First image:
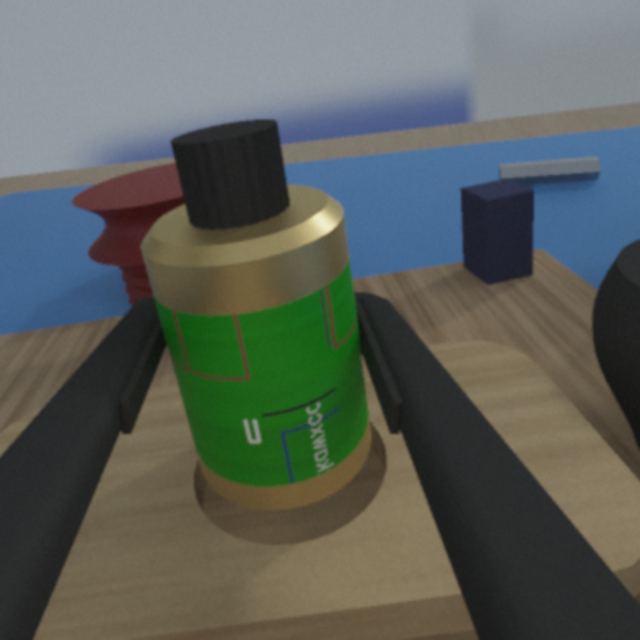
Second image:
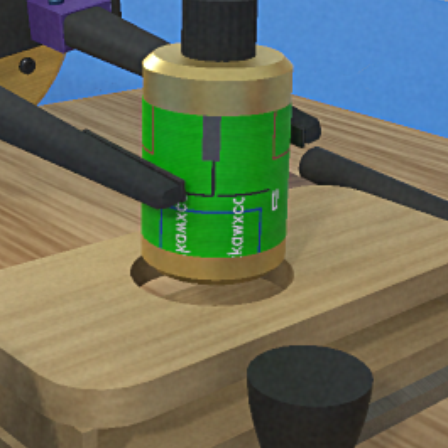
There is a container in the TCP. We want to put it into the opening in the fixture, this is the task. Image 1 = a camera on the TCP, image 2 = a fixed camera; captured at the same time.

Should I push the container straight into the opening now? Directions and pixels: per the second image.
Yes. It's lined up and straight, so guide it straight in.
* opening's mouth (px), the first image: [288, 459]
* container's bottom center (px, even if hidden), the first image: [286, 447]
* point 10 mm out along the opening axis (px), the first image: [279, 414]
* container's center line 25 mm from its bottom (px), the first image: [262, 326]
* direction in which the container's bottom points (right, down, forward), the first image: [0.17, 0.92, 0.36]
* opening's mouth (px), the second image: [212, 270]
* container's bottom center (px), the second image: [213, 259]
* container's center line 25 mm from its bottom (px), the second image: [216, 147]
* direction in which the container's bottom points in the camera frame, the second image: [-0.03, 0.97, 0.23]
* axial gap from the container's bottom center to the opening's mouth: 2.6 mm
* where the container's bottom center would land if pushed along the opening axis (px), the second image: [212, 270]
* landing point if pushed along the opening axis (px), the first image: [288, 458]
